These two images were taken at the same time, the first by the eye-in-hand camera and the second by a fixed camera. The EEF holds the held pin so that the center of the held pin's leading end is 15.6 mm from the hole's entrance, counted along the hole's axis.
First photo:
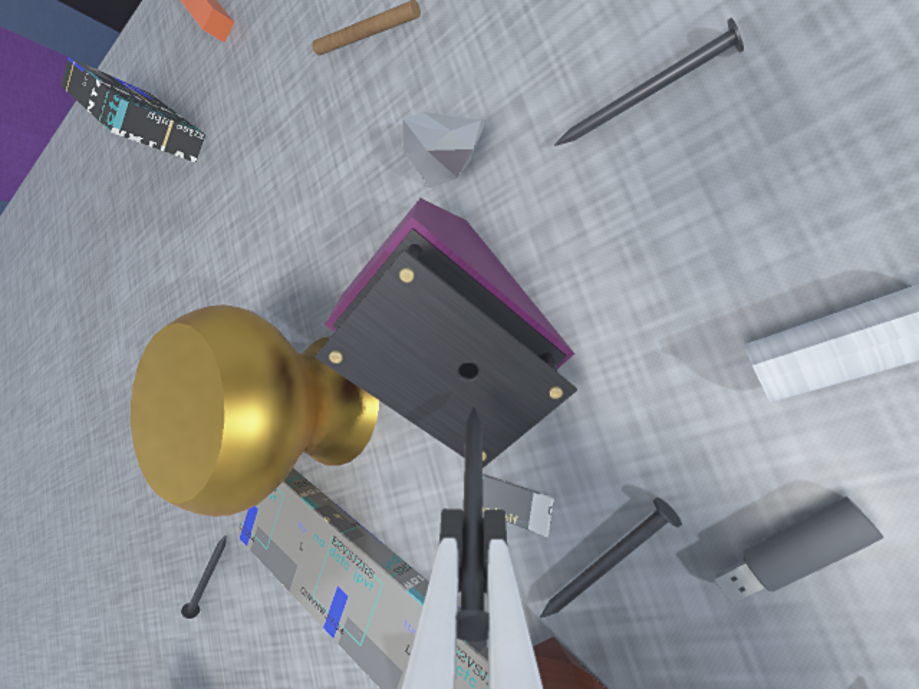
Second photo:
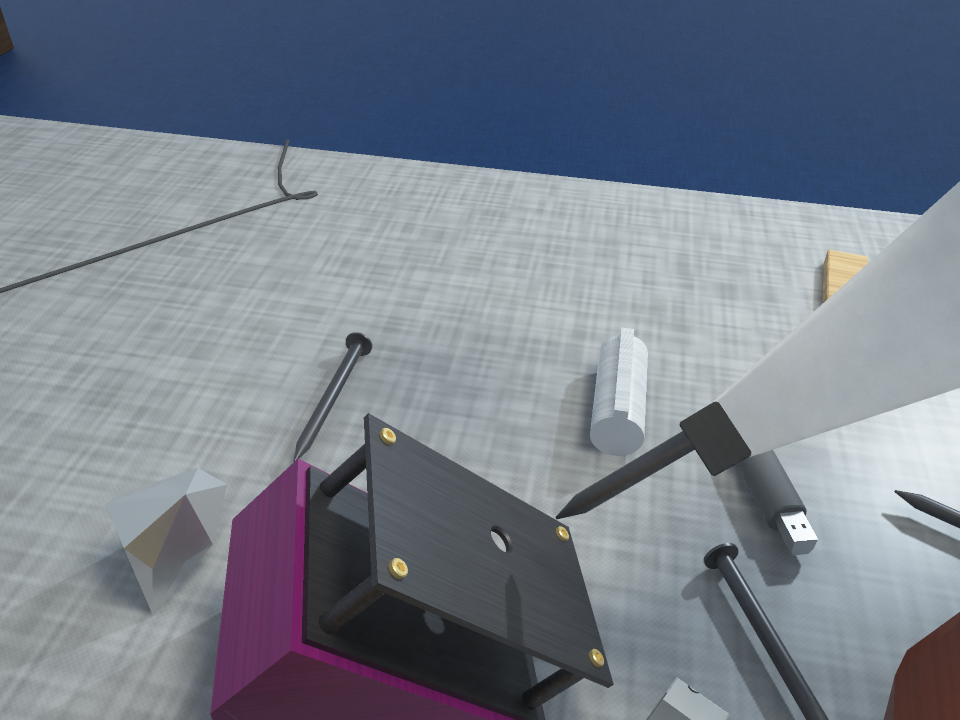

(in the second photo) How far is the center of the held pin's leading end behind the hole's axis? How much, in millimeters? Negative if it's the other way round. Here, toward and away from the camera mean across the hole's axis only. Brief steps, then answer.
The second photo: tip at x=556, y=518, hole at x=501, y=539
The first photo: tip at x=473, y=408, hole at x=468, y=372
Let g be the gap along the axis, d the offset away from the second photo's camera, and s the offset downward in the second photo
s ≈ 4.0 mm
In the second photo it looks 14.5 mm out along the axis: 0.88 g + 0.48 d - 0.01 s = 14.5
In the first photo it looks 1.9 mm across the axis (right is positive): 1.0 d + 0.05 s = 1.9
Solving: g = 15.6 mm, d = 1.7 mm
So: 1.7

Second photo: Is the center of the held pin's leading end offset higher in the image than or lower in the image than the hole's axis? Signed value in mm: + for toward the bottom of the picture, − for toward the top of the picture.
4.0

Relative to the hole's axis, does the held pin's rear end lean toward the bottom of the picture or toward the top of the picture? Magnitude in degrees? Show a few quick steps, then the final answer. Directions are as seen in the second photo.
Tip at x=556, y=518
30 mm back along its center line: x=653, y=461
If it were straight, that would be at x=646, y=451
The difference has a component of 11.5 px toward the bottom of the picture
At about 4.23 px/mm, that's 11.5 / 4.23 = 2.7 mm
Its rear end leans asin(2.7 / 30) = 5° that way, so its tip points toward the top of the picture
So: 5 degrees down
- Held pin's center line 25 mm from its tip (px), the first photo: x=473, y=467
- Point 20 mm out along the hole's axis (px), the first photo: x=467, y=406
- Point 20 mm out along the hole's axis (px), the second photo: x=557, y=497
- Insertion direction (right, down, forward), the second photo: [-0.70, 0.61, 0.38]
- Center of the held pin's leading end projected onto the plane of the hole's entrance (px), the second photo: x=513, y=549
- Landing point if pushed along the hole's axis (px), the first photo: x=473, y=381
